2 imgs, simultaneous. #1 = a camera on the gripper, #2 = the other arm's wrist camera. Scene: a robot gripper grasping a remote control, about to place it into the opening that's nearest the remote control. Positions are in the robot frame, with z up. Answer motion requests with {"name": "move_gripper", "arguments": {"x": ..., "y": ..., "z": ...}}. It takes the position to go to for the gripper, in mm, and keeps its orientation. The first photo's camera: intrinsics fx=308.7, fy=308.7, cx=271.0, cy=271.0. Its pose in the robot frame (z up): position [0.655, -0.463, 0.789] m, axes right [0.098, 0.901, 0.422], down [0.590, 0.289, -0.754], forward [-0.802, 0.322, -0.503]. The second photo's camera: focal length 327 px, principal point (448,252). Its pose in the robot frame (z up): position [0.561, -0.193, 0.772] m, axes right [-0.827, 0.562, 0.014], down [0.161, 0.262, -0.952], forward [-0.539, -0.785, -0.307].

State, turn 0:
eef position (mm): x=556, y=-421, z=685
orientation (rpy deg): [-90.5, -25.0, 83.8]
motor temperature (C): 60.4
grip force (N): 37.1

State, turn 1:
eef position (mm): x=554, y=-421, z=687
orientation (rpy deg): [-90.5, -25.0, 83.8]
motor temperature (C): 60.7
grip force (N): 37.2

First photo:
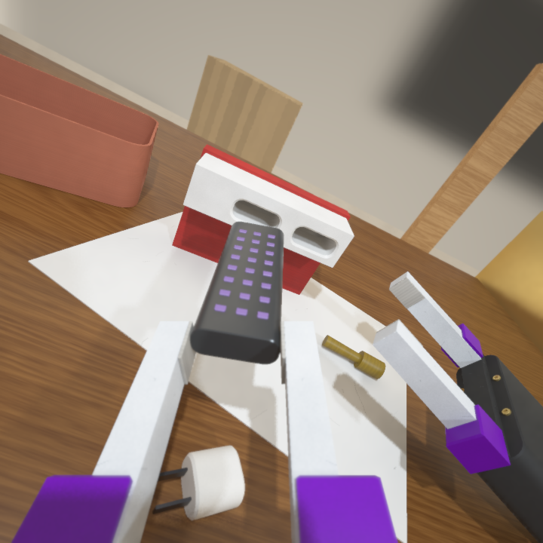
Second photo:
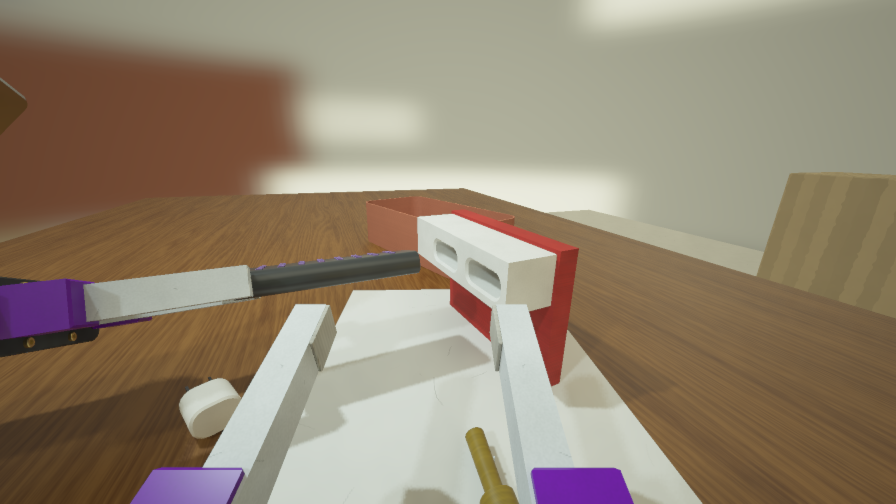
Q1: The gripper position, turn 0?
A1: x=556, y=-421, z=685
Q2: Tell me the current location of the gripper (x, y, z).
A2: x=554, y=-421, z=687
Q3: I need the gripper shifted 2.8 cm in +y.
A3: {"name": "move_gripper", "arguments": {"x": 554, "y": -393, "z": 687}}
